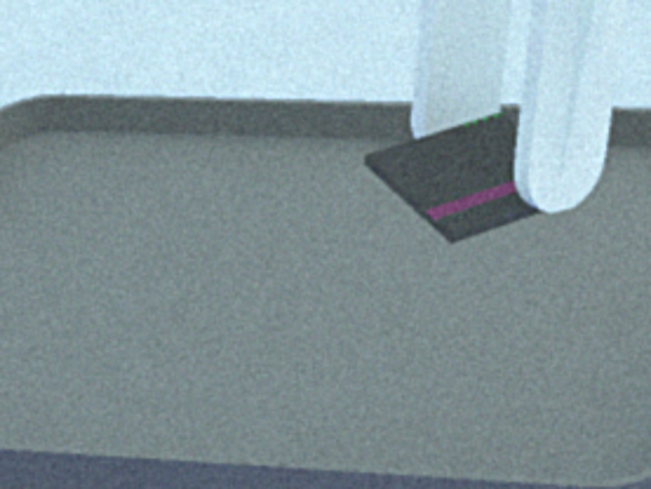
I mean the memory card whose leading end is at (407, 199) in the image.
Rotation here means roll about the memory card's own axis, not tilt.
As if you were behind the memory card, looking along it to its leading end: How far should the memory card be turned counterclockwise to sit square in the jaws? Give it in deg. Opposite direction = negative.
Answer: -16
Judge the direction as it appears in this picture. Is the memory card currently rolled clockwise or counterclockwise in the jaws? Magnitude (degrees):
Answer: 16° clockwise
